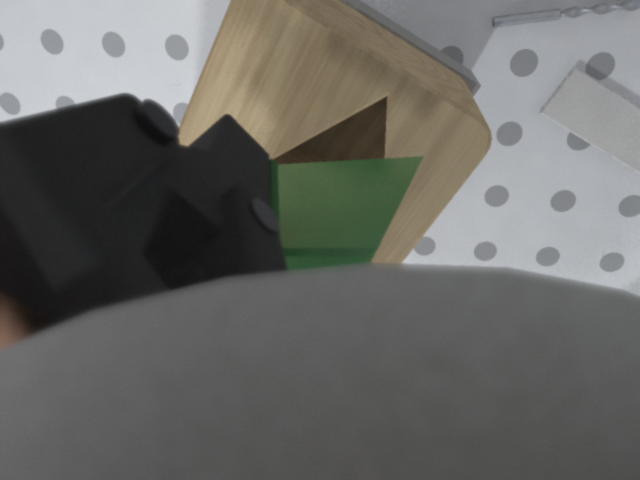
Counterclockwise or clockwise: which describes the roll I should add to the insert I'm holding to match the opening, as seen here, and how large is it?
Counterclockwise, 22°.
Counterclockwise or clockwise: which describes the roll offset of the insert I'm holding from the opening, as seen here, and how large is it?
Clockwise, 22°.
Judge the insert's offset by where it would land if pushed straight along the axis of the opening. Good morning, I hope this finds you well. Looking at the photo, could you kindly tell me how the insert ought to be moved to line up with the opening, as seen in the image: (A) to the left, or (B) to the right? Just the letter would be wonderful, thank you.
A
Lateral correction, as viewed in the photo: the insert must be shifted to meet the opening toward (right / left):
Left
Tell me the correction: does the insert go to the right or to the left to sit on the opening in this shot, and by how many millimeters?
To the left, 4.7 millimeters
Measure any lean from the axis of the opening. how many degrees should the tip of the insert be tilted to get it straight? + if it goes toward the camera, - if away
+4°
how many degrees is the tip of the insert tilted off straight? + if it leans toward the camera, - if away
-4°
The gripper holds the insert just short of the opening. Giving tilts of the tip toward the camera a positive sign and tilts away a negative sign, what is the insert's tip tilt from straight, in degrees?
-4°
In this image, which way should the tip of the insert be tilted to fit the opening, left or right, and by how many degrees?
Left, 10 degrees
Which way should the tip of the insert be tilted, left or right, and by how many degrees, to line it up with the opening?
Left, 10 degrees
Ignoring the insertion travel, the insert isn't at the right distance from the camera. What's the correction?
Bring it closer to the camera.
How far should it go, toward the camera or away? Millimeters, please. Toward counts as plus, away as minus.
+1.7 mm
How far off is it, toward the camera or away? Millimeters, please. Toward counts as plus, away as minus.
-1.7 mm
